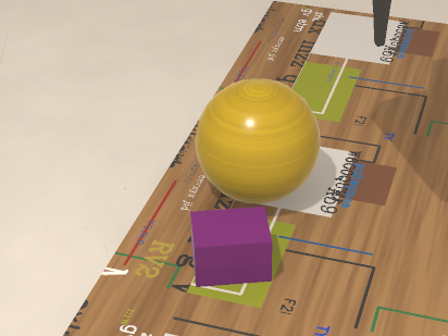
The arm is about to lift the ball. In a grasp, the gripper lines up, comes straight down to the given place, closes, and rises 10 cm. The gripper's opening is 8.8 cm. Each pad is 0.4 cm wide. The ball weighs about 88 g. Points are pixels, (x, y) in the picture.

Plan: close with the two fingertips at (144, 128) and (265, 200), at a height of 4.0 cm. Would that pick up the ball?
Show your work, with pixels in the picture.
Way in: clear.
Between the pads: nothing. They close 0.7 cm to the side of it.
Answer: No.
